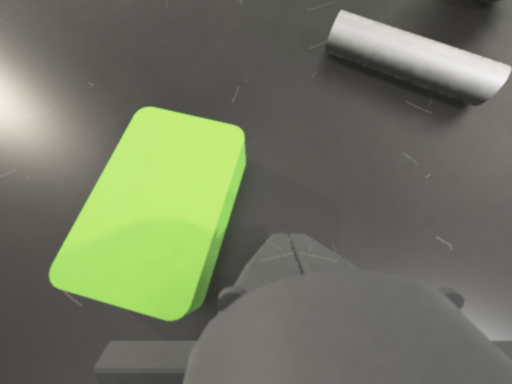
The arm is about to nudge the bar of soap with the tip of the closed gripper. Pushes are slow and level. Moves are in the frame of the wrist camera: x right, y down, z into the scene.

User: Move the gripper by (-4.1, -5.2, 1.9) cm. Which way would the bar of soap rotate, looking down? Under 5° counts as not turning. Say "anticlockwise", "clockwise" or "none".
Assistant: anticlockwise

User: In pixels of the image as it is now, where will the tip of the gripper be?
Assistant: (197, 126)

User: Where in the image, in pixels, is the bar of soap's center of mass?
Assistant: (168, 204)

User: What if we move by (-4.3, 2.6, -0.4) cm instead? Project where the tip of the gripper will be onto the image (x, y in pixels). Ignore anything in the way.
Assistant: (175, 311)
